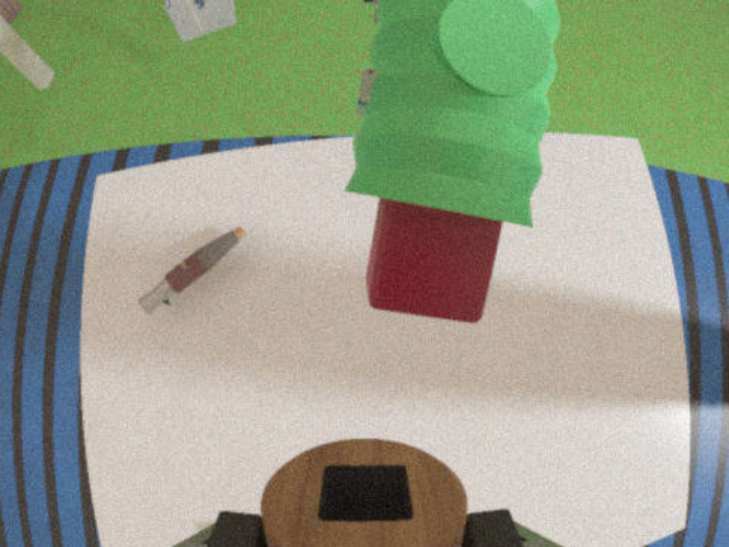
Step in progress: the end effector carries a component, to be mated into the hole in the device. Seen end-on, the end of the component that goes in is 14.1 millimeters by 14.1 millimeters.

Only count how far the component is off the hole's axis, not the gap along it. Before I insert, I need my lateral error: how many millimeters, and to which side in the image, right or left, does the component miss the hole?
7.1 mm, right

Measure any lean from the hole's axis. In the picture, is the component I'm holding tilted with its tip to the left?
Yes

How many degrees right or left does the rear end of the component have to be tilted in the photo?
10° left.

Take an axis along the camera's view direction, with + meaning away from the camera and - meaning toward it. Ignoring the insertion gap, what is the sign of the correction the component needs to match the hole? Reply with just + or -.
-

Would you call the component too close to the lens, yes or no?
No
